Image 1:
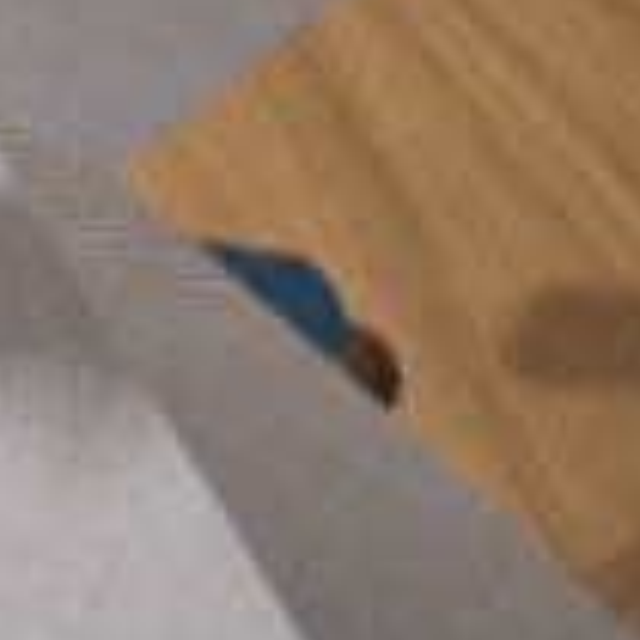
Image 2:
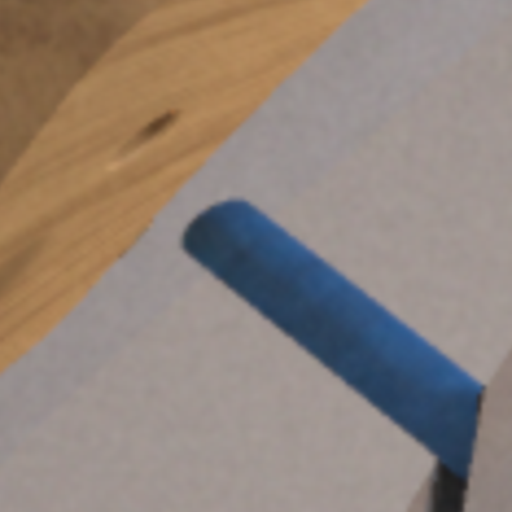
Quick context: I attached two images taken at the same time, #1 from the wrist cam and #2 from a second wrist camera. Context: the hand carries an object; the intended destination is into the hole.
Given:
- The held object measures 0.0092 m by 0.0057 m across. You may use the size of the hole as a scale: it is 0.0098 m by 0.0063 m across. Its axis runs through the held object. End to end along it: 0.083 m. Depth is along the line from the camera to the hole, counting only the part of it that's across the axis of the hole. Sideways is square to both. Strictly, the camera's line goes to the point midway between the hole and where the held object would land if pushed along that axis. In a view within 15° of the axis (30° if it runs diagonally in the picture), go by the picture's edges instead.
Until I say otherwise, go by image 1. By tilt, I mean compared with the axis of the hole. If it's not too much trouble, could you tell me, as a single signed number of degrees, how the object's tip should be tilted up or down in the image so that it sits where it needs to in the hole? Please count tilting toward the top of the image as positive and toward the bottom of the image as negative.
-21°
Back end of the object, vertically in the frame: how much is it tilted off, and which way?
21°, down
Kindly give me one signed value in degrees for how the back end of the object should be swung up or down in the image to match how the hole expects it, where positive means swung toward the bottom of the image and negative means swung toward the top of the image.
-21°
